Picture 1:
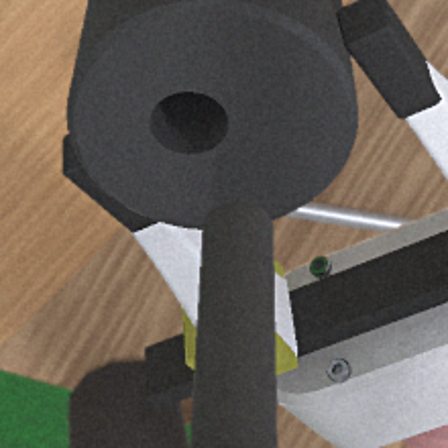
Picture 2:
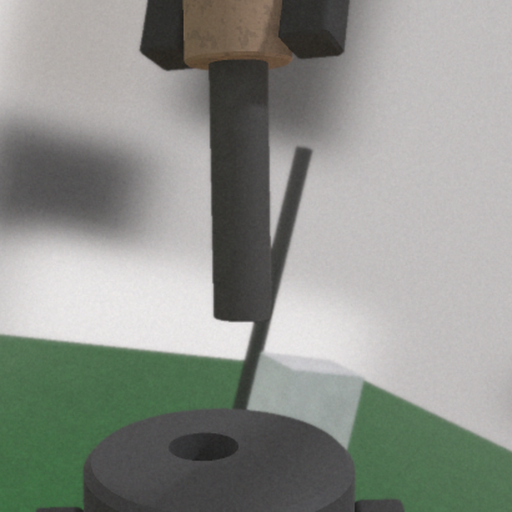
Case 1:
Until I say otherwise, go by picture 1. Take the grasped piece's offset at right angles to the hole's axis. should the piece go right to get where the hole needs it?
no
